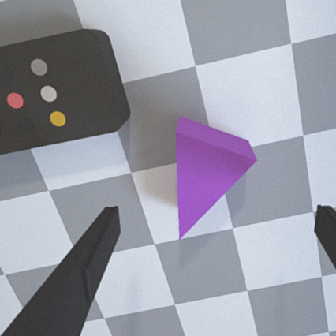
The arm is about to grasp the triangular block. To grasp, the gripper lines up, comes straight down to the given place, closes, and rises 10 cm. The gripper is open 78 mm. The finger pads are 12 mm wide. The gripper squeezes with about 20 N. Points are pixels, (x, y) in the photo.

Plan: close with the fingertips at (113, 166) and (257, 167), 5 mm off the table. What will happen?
It's held firmly, and lifts cleanly.
